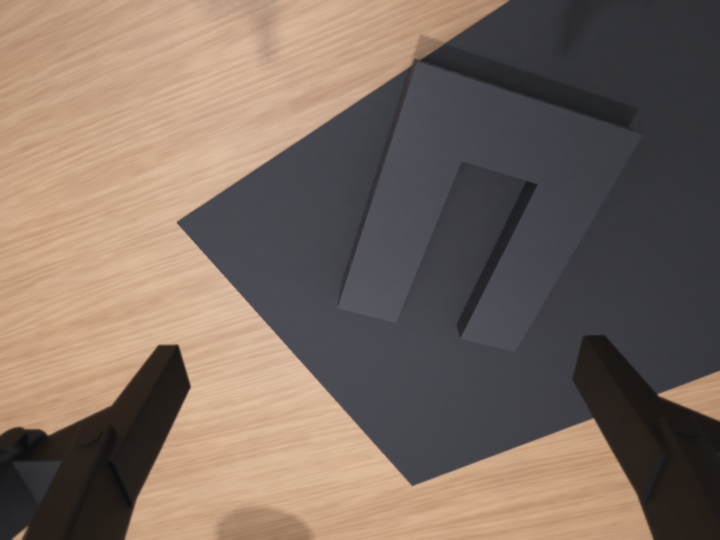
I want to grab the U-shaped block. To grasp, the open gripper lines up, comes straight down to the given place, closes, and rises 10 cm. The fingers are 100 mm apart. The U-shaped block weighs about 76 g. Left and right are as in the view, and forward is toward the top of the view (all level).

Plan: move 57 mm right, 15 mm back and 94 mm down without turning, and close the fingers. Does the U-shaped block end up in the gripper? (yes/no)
no

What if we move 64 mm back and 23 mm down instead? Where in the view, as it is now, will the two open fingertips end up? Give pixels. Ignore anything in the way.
(239, 456) and (511, 452)

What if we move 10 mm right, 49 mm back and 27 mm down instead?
(264, 419) and (543, 414)
